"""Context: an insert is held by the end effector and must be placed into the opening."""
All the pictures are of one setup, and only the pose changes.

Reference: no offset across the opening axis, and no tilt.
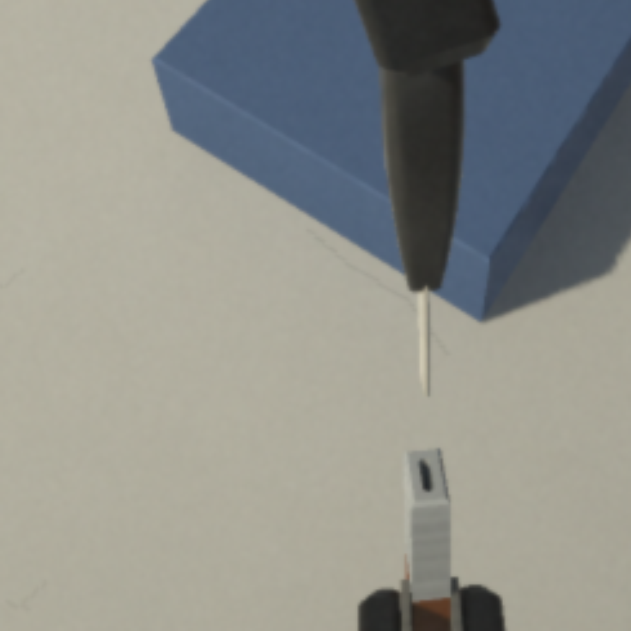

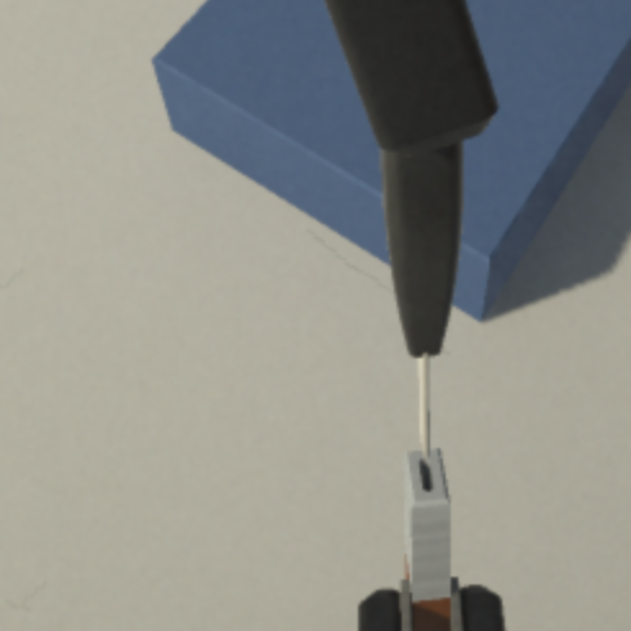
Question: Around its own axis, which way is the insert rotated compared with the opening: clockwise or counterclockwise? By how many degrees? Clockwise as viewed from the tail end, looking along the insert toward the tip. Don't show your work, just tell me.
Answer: clockwise, 1°

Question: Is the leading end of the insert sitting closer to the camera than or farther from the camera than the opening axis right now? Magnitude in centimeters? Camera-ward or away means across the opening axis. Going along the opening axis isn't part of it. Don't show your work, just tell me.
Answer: closer, 0.10 cm

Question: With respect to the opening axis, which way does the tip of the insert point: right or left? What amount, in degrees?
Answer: 0°

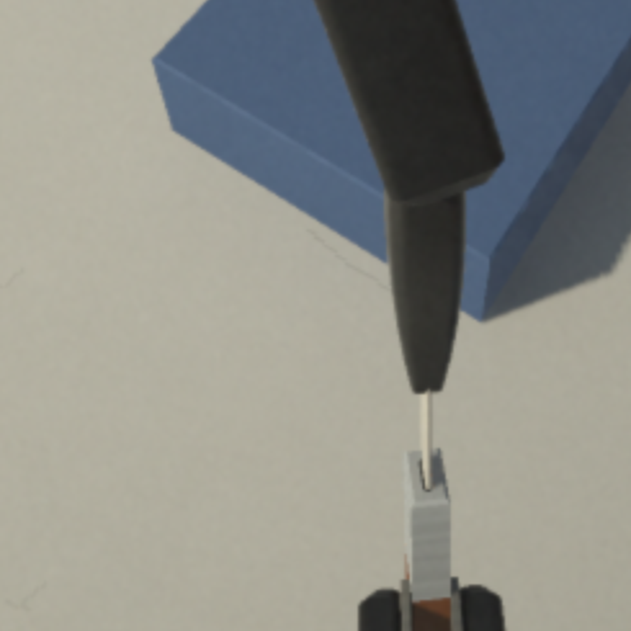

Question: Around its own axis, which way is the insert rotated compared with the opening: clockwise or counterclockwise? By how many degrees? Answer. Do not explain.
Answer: 0°

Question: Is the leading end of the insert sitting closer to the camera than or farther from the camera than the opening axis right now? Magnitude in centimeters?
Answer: closer, 0.02 cm

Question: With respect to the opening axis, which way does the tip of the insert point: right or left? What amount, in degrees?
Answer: 0°

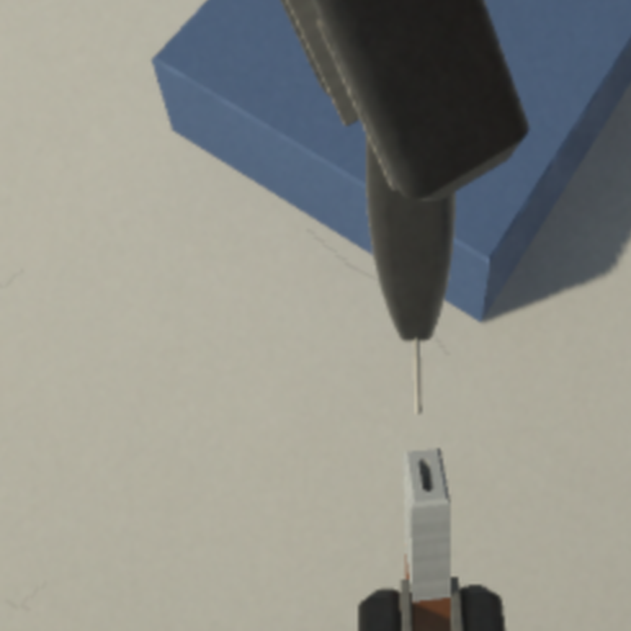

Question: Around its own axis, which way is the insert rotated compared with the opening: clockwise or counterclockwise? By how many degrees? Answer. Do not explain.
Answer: clockwise, 6°

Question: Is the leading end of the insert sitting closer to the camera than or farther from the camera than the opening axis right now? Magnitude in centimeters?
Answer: closer, 0.09 cm

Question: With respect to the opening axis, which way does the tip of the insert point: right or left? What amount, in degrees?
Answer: right, 1°

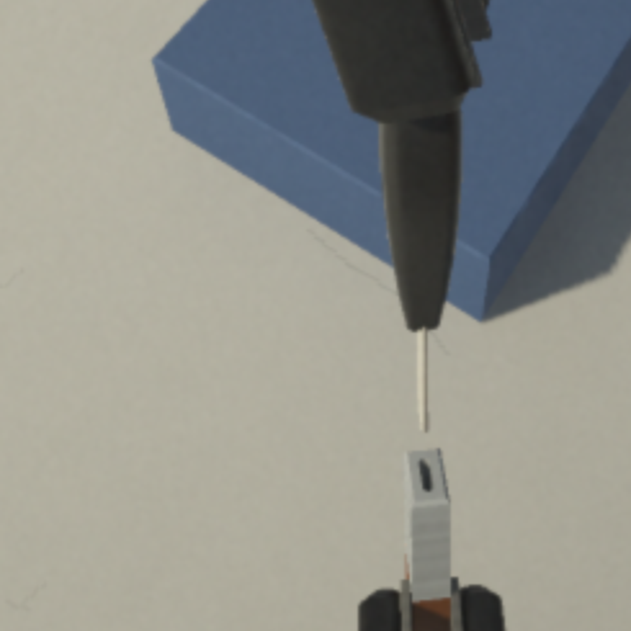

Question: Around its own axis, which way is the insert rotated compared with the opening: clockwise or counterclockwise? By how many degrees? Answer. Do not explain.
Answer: 0°

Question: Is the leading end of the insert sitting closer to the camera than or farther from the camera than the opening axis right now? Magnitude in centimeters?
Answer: 0.00 cm

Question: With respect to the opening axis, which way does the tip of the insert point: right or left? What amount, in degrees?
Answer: 0°

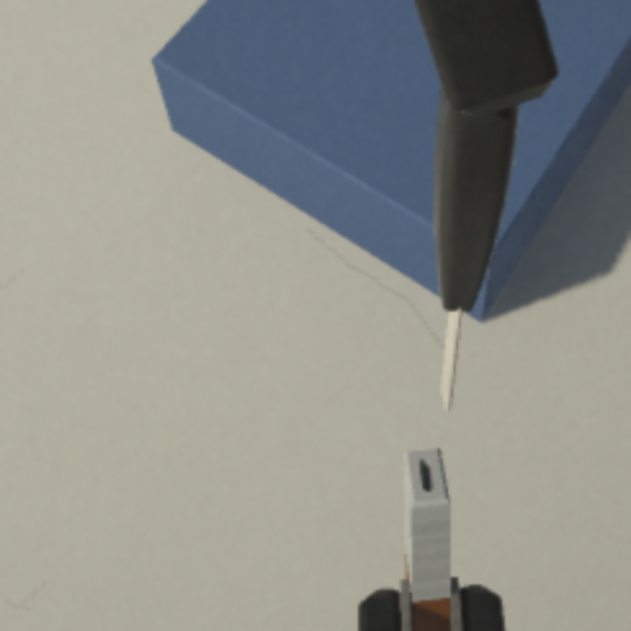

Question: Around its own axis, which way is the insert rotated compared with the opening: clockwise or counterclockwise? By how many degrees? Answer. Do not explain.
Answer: 0°

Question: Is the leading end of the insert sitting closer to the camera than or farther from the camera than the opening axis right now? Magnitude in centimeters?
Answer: farther, 0.65 cm

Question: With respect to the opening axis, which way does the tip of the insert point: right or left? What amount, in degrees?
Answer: left, 5°

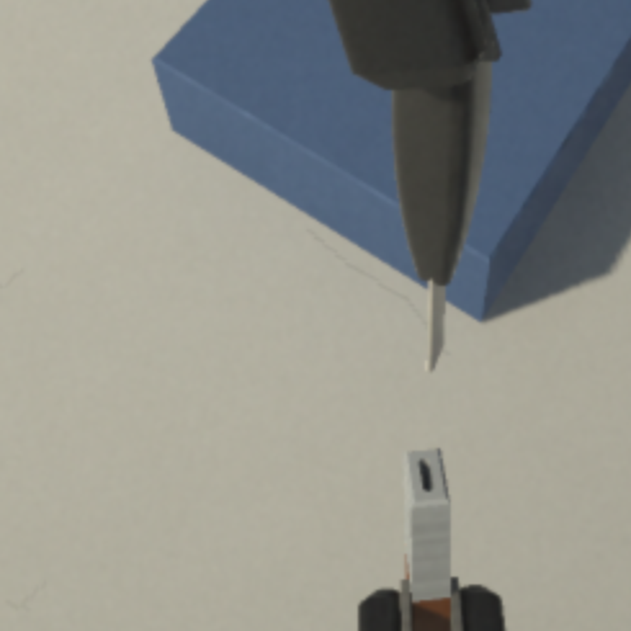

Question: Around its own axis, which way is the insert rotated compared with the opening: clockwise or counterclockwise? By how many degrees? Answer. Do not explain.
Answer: clockwise, 27°

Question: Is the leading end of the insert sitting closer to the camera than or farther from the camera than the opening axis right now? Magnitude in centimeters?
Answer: farther, 0.02 cm

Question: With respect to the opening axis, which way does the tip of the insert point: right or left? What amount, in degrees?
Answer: left, 1°
